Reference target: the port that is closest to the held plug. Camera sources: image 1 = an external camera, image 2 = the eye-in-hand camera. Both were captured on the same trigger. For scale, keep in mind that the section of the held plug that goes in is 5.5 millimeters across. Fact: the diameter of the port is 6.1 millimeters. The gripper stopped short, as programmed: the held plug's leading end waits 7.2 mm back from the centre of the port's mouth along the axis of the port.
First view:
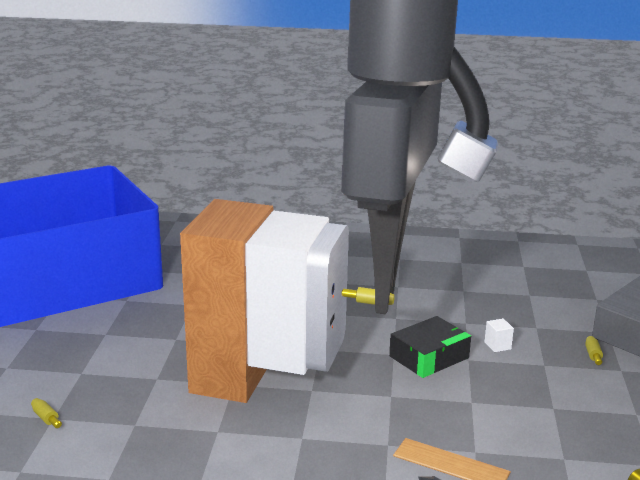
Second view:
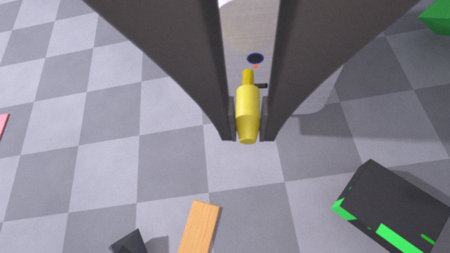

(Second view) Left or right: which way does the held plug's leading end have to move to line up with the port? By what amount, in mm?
right, 3.3 mm
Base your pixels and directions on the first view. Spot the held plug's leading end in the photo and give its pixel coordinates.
(342, 292)
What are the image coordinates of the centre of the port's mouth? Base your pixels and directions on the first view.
(333, 288)
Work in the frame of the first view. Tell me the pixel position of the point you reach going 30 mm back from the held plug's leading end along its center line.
(385, 298)
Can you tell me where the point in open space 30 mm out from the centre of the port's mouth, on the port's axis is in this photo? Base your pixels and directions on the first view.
(376, 294)
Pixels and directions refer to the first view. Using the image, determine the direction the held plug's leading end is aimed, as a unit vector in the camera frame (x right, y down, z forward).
[-0.96, -0.13, 0.23]
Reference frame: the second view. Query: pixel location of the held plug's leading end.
(248, 71)
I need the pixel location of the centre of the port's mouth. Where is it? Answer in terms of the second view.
(255, 58)
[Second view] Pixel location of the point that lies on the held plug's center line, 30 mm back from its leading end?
(247, 129)
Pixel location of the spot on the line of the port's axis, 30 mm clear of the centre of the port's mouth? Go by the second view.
(255, 114)
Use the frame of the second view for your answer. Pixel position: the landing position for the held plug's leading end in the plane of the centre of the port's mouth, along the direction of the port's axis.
(248, 58)
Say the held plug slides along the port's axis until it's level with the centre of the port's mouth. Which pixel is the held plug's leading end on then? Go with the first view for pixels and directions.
(331, 290)
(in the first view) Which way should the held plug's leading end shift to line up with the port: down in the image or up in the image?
up
